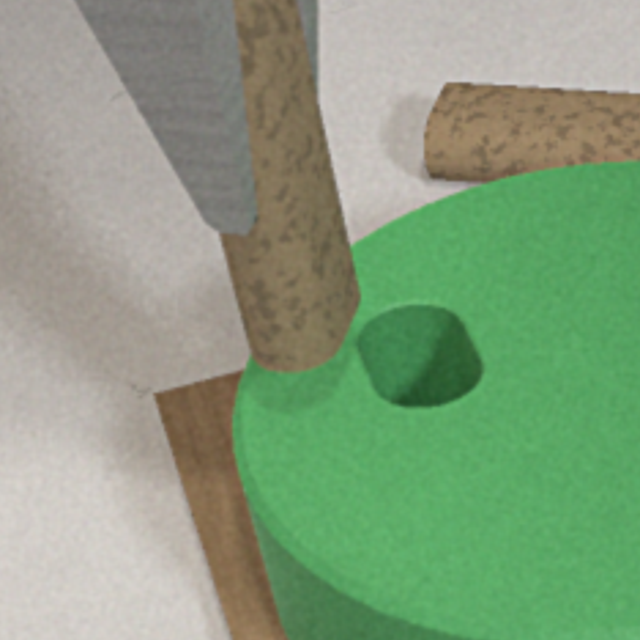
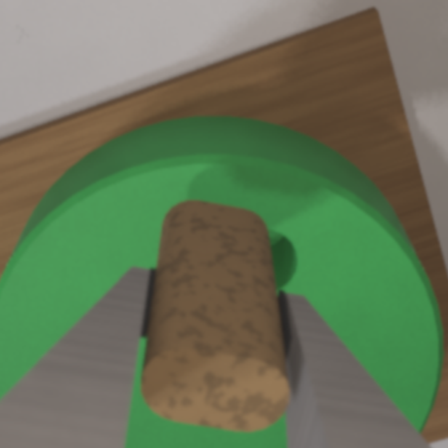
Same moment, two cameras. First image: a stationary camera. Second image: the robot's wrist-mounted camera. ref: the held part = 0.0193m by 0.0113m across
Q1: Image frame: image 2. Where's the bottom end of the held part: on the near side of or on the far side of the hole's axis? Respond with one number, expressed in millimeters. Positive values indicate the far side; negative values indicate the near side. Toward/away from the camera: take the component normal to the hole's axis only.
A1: -12.3

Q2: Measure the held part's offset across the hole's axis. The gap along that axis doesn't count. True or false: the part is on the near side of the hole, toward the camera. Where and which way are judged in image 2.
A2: True
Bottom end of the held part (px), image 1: (306, 322)
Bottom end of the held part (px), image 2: (215, 233)
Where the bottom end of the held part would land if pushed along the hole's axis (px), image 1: (320, 384)
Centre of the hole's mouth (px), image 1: (419, 352)

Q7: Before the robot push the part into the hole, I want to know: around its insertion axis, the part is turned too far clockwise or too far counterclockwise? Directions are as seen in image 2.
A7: Too far clockwise

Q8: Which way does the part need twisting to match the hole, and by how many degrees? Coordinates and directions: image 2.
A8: Counterclockwise, 30.4°
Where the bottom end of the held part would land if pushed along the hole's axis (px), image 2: (215, 212)

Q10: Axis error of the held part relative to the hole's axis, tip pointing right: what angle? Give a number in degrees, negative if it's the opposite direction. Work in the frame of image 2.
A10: 0.4

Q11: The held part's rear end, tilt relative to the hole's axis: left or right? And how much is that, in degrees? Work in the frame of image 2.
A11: Left, 0.4 deg
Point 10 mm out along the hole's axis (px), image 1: (406, 289)
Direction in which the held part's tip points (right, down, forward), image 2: [0.00, -0.44, 0.90]
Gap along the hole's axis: 9.8 mm
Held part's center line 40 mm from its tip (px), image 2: (215, 350)
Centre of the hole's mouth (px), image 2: (242, 269)
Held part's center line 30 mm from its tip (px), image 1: (255, 114)
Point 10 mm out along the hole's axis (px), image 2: (244, 293)

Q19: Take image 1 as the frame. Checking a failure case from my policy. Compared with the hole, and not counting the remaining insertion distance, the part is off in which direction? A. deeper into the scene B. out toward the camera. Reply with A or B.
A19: B

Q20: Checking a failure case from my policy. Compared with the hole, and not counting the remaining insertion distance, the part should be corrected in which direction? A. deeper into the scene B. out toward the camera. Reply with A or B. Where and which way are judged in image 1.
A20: A
